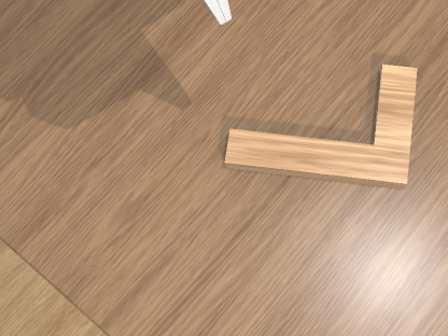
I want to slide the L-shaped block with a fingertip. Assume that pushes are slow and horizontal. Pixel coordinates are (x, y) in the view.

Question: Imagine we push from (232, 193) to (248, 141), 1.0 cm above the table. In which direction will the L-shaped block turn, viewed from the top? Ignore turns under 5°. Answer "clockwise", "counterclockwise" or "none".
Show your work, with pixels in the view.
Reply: In the view, it goes mostly up.
The center of mass is at (342, 142).
The push's line passes left of the center of mass.
Pushing up, left of the center of mass, turns it clockwise.
Answer: clockwise
